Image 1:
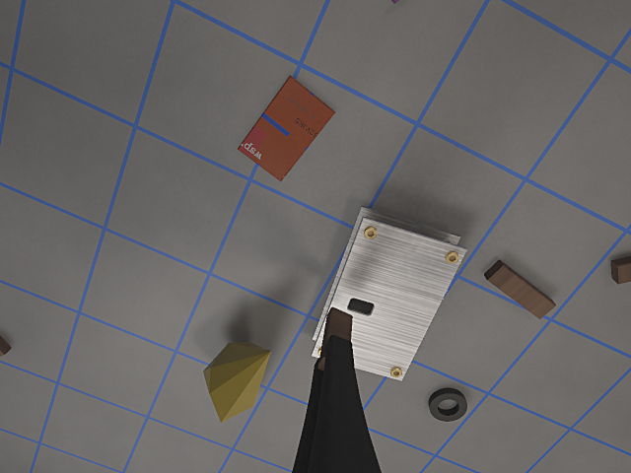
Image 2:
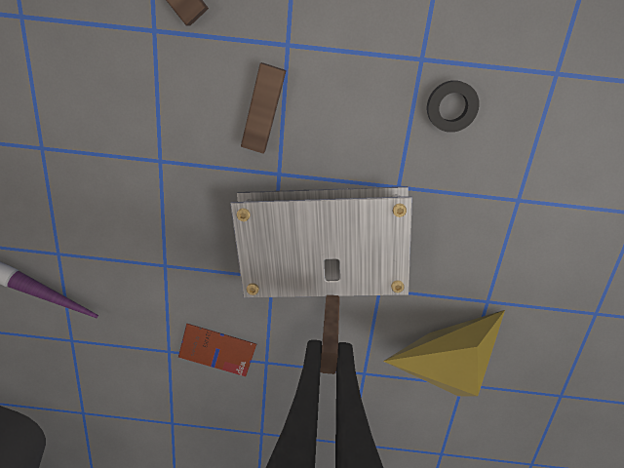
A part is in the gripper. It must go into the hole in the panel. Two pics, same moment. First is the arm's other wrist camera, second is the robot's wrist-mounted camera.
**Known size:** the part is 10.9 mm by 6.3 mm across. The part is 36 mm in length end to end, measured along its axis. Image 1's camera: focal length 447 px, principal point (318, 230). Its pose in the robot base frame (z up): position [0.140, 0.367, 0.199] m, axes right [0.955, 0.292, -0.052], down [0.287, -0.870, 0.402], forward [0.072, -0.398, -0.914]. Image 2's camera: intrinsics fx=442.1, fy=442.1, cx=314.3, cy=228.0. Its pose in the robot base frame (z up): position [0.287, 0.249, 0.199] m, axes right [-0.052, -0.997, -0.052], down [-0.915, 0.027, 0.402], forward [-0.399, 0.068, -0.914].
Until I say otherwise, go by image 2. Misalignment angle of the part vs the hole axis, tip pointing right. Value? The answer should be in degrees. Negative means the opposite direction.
1
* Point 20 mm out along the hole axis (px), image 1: (362, 332)
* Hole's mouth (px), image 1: (360, 307)
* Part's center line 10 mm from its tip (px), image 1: (338, 328)
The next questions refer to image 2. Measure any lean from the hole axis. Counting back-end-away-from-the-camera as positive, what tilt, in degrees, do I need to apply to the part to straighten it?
-4 degrees
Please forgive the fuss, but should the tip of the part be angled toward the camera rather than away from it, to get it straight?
No
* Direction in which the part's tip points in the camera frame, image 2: [0.07, -0.46, 0.88]
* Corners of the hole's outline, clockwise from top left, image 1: (351, 297), (374, 304), (369, 316), (346, 309)
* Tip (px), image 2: (332, 304)
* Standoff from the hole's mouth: 13 mm
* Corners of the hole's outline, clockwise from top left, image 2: (323, 259), (339, 259), (339, 281), (324, 281)
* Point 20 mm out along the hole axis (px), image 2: (331, 293)
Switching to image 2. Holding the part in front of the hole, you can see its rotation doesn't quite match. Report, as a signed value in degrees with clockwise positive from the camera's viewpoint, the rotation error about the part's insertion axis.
+7 degrees
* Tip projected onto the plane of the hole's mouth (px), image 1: (340, 300)
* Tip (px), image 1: (339, 316)
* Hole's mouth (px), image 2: (332, 270)
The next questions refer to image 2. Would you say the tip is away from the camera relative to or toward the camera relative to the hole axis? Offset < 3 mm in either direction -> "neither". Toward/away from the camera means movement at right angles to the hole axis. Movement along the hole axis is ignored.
Away
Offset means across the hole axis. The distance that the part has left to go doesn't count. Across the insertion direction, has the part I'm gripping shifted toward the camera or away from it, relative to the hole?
It has shifted away from the camera.
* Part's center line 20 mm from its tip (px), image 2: (330, 334)
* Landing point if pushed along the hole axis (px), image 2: (332, 289)
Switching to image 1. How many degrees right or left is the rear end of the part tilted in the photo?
3° left.
